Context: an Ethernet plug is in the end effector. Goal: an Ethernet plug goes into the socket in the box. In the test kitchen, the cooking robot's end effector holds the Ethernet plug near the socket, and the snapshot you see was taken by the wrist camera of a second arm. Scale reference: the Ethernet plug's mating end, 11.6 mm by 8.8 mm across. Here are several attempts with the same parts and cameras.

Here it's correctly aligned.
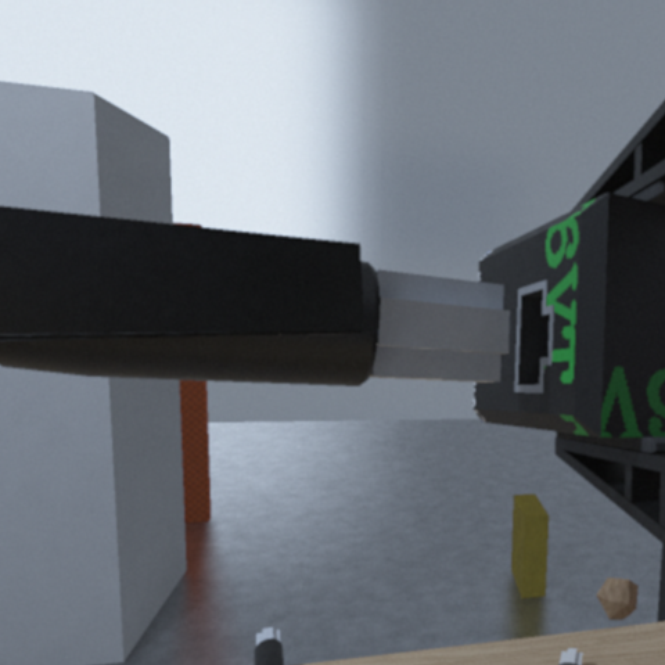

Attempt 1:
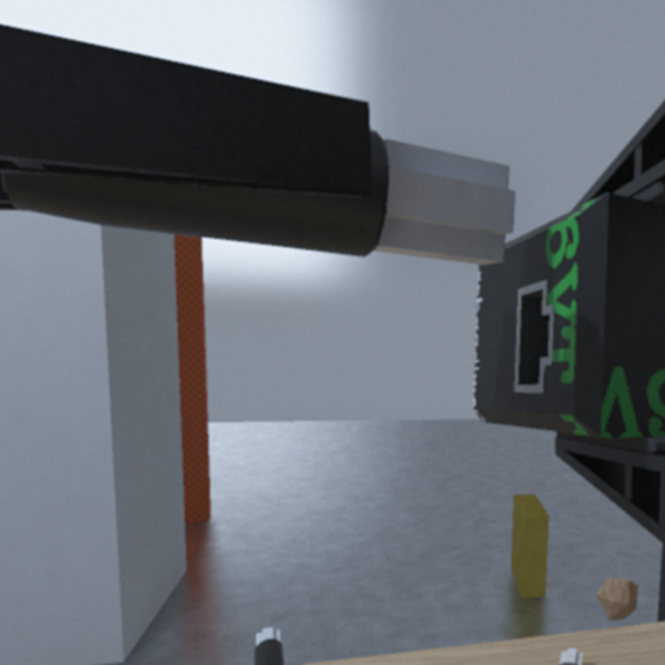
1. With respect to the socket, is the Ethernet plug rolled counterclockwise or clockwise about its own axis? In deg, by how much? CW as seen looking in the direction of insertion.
6 degrees clockwise
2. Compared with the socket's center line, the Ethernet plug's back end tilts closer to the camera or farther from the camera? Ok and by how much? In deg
2 degrees closer
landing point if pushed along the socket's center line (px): (532, 223)
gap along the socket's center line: 0.49 cm

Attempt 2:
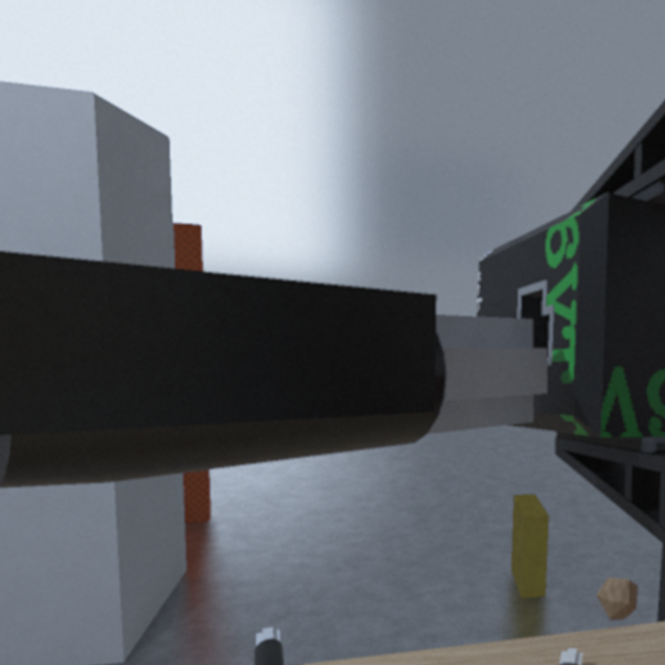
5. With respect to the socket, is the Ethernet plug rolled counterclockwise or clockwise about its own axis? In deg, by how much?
1 degree clockwise
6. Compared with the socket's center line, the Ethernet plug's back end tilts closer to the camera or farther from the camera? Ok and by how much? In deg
21 degrees closer
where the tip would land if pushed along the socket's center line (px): (548, 372)
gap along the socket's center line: 0.44 cm

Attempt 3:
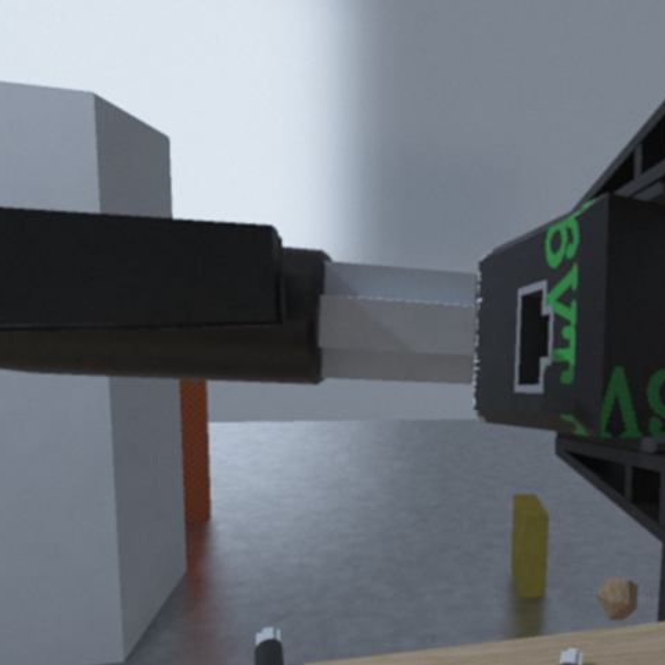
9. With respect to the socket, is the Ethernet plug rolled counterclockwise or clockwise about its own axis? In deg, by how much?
9 degrees clockwise
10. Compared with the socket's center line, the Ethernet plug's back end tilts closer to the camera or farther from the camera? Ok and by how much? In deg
16 degrees farther
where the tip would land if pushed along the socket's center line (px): (558, 335)
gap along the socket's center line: 1.02 cm

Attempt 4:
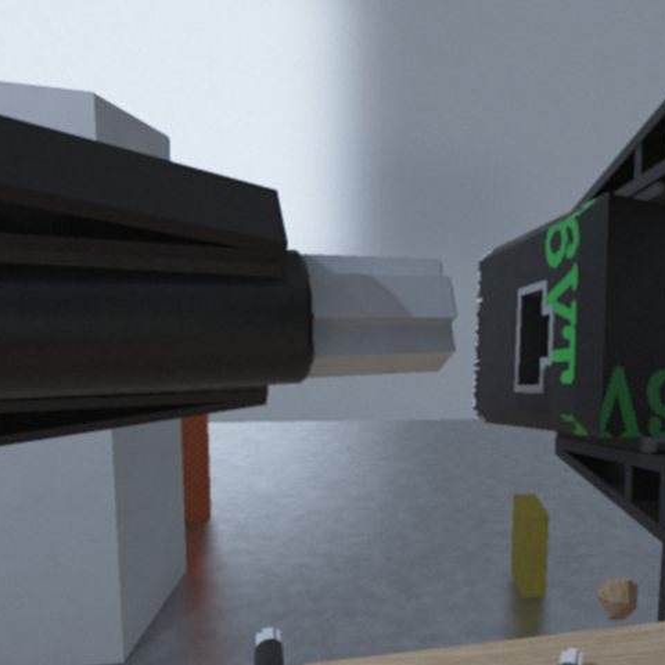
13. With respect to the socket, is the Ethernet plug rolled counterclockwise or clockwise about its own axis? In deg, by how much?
18 degrees counterclockwise
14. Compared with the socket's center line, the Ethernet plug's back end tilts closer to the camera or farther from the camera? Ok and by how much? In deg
2 degrees closer
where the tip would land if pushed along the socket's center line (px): (530, 324)
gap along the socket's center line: 1.16 cm
